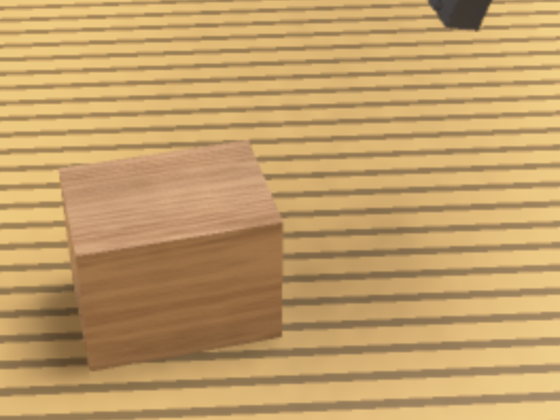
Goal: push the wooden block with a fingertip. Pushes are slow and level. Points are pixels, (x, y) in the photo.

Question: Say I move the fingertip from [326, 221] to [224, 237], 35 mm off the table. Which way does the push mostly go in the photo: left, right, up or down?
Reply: left

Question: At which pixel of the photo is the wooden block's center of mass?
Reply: [170, 253]

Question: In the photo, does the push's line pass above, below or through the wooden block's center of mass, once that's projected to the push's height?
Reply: Through it

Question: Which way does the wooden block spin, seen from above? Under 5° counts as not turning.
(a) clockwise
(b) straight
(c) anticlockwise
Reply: b
